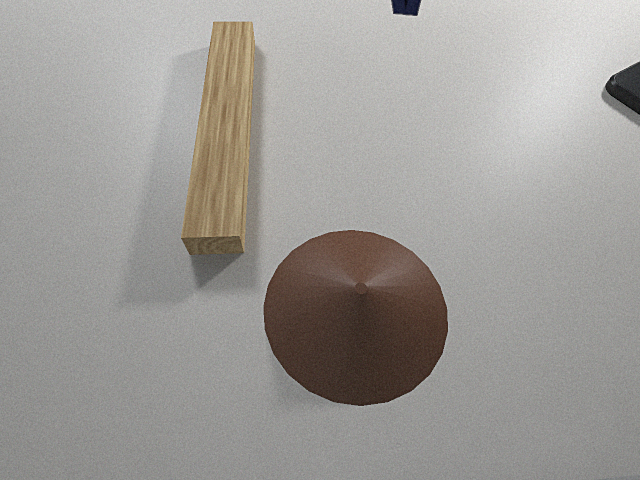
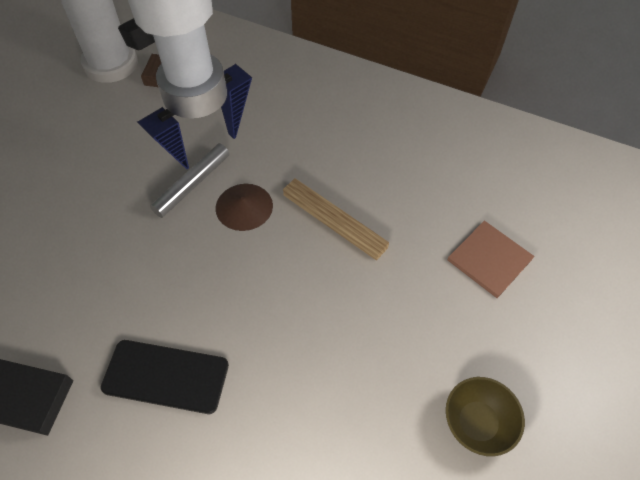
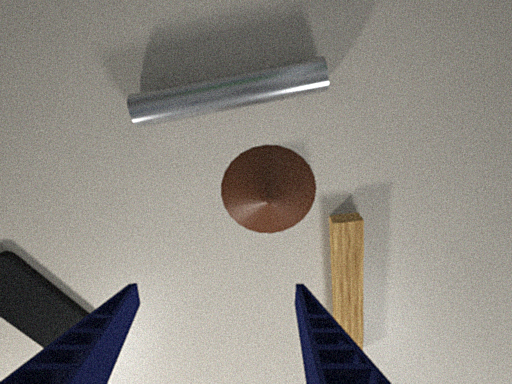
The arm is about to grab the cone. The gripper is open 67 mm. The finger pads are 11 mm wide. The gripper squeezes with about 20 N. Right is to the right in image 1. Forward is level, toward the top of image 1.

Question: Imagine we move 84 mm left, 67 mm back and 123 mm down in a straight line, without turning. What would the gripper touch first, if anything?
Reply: The solid steel rod
